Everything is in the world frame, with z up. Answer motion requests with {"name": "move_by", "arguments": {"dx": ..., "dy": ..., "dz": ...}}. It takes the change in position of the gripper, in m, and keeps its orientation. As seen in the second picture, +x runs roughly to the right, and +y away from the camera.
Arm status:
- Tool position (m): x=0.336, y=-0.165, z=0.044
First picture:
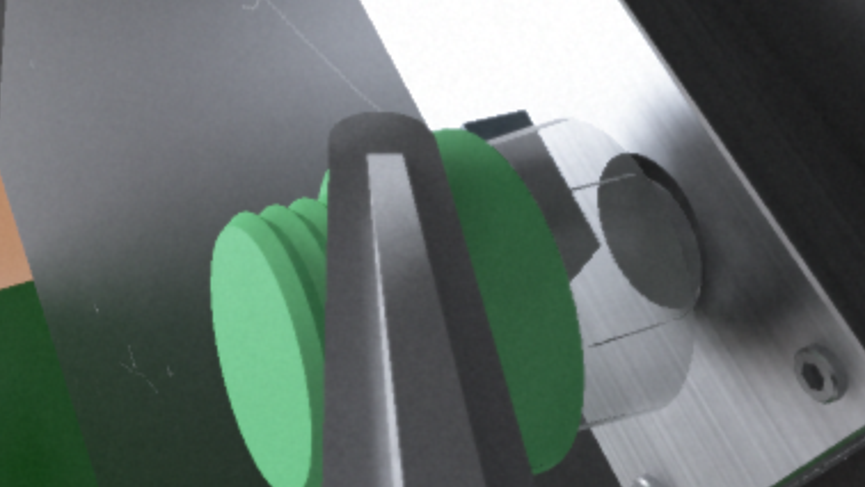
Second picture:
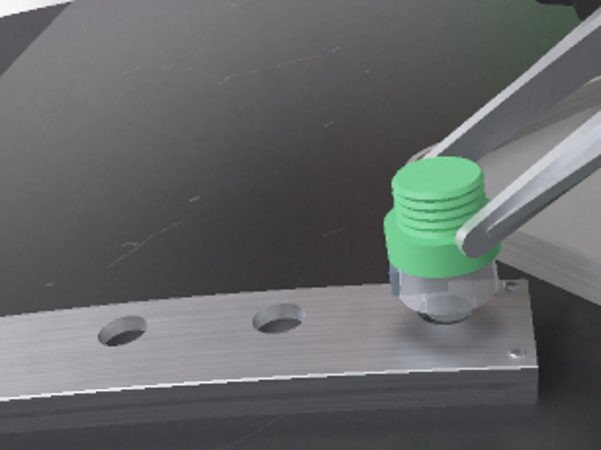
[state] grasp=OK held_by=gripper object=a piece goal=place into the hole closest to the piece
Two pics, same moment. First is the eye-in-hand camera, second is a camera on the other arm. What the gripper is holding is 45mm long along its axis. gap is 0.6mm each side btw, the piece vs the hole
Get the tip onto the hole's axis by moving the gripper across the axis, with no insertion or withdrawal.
{"name": "move_by", "arguments": {"dx": -0.002, "dy": 0.000, "dz": 0.000}}
